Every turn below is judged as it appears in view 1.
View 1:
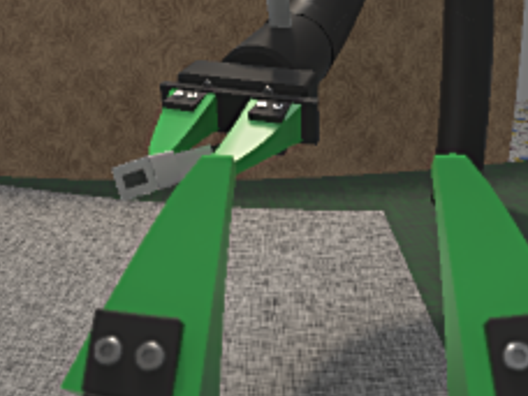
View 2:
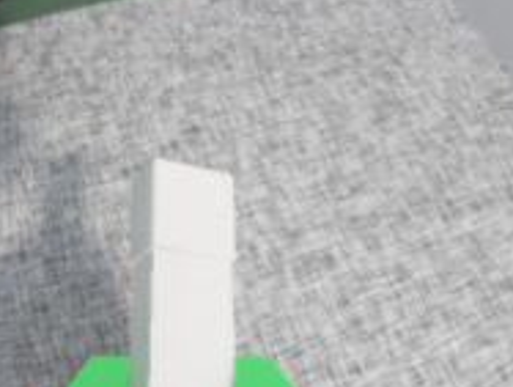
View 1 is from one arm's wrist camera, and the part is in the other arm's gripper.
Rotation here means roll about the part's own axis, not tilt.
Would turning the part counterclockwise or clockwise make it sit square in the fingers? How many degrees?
26° clockwise
